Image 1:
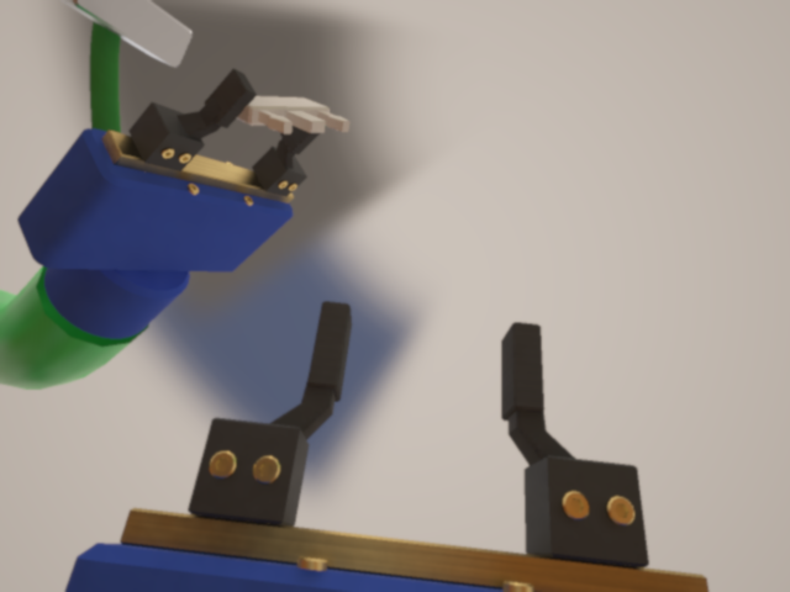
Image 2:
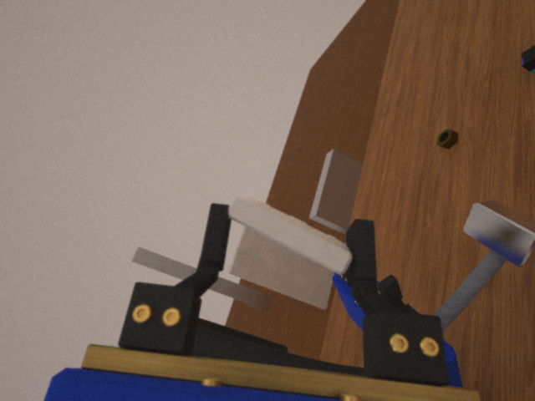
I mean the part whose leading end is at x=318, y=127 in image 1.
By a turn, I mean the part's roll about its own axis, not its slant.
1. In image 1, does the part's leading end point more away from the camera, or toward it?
toward
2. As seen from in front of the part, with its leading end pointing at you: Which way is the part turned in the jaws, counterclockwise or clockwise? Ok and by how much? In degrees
counterclockwise, 19°
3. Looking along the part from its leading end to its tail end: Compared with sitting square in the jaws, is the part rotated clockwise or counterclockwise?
counterclockwise
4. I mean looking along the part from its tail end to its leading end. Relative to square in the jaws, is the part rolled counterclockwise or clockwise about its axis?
clockwise
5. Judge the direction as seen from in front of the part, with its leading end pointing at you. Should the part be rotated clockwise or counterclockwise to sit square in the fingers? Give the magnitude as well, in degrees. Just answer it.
clockwise, 19°
